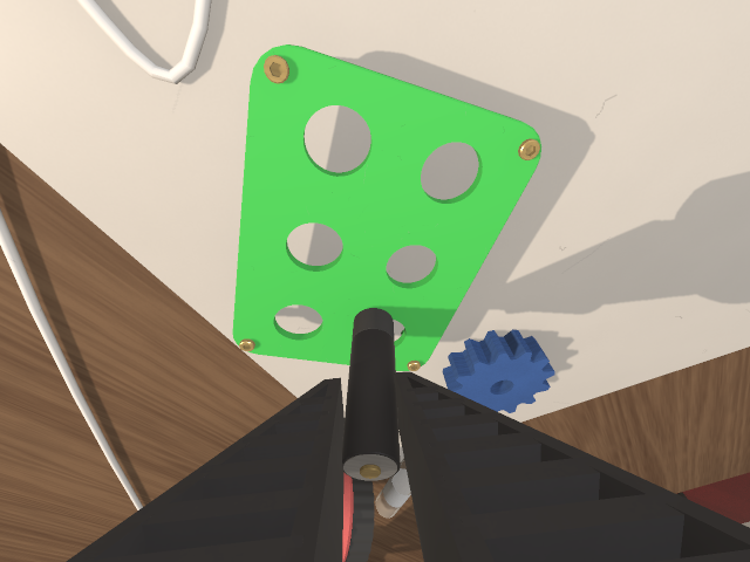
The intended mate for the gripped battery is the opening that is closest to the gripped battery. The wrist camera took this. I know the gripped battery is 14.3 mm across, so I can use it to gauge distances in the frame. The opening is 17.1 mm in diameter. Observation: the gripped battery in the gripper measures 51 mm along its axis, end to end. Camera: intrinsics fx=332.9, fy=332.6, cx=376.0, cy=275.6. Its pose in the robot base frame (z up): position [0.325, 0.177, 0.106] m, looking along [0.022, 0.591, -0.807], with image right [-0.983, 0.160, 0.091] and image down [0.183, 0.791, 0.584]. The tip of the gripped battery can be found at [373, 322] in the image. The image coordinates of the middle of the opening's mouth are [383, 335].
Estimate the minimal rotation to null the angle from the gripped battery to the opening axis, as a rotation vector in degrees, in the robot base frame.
[-1, -6, 0]
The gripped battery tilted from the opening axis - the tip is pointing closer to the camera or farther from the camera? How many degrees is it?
Farther, 1 degree
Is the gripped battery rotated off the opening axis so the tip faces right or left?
Right
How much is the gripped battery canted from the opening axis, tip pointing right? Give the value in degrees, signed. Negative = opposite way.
6
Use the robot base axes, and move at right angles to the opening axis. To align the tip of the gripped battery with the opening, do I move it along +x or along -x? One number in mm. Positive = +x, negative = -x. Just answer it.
-2.5
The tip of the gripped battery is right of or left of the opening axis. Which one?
Left
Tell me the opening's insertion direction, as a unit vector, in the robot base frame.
[0.00, 0.00, -1.00]
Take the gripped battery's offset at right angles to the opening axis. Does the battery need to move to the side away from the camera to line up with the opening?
Yes
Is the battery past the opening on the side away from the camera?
No
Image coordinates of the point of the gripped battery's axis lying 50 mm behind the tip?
[370, 468]
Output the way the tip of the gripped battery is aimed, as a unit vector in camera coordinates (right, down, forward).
[0.01, -0.58, 0.81]
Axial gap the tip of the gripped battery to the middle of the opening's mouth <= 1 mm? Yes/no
Yes
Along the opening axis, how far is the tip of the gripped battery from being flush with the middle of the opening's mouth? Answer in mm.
0.8 mm
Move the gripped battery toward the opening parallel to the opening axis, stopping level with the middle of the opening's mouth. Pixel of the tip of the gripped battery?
[373, 320]
